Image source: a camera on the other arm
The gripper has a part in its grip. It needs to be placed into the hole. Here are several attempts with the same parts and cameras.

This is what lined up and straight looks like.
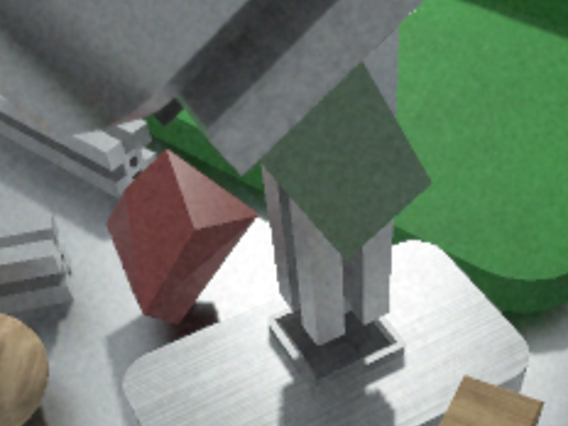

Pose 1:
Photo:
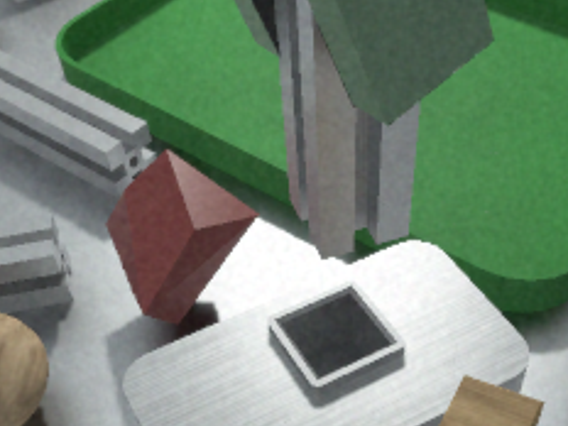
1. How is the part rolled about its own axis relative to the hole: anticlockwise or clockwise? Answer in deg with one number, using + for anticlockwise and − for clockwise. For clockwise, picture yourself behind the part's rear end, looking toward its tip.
-8
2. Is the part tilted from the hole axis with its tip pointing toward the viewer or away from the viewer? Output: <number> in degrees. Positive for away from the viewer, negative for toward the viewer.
2
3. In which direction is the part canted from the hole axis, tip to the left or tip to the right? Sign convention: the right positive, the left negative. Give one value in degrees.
-1
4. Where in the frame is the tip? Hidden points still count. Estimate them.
(348, 216)
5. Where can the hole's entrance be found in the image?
(335, 331)
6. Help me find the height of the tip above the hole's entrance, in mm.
34.9

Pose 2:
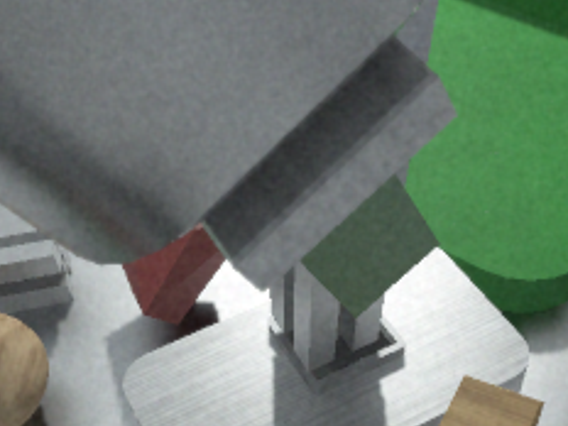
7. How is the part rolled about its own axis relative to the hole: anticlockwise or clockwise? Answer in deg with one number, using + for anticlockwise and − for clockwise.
0
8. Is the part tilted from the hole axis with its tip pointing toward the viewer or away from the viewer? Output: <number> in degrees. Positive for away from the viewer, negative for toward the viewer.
8
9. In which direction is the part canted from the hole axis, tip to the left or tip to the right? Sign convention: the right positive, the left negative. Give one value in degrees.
-5
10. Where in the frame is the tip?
(323, 326)
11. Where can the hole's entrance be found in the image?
(335, 331)
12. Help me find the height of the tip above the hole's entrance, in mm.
1.8

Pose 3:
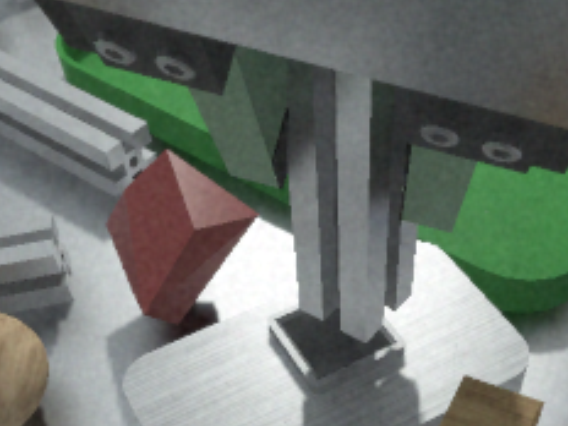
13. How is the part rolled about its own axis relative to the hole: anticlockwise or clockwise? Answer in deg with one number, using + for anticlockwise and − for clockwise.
24
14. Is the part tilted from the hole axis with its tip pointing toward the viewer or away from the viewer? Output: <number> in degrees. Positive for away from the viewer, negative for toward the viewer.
-2
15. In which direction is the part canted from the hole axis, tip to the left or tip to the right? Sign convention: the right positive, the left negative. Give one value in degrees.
-1
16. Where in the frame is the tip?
(355, 301)
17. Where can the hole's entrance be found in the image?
(335, 331)
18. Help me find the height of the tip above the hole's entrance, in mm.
9.7
